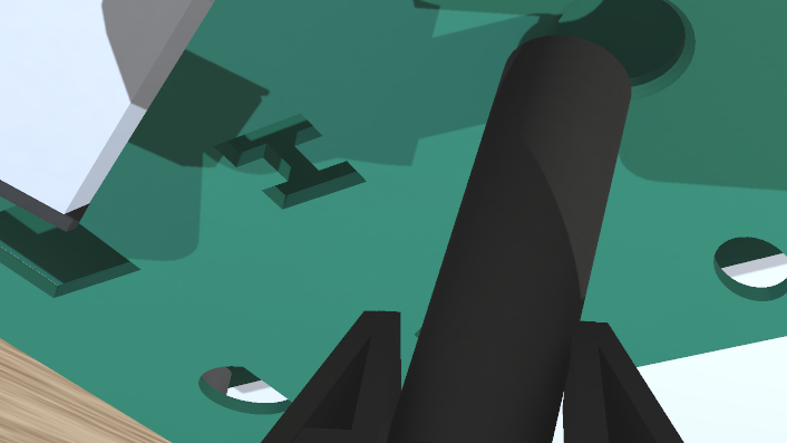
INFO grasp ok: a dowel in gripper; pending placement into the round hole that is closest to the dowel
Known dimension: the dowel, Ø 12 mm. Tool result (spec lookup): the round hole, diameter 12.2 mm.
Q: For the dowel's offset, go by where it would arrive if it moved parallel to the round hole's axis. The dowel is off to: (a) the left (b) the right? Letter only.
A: a

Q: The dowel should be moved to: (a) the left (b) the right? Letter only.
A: b

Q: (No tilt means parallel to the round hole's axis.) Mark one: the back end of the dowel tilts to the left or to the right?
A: left

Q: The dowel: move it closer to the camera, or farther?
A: Closer

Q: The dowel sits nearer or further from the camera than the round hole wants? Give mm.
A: Further, 1.0 mm.
